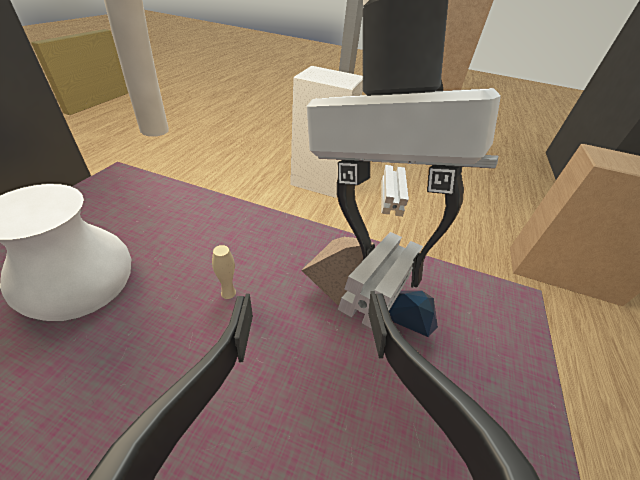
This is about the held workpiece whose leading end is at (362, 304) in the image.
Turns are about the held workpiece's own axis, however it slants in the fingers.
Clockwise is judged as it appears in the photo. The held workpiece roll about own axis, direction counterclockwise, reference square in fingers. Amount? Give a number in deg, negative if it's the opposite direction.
-16
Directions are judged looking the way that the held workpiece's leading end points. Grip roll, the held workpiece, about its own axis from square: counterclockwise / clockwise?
counterclockwise
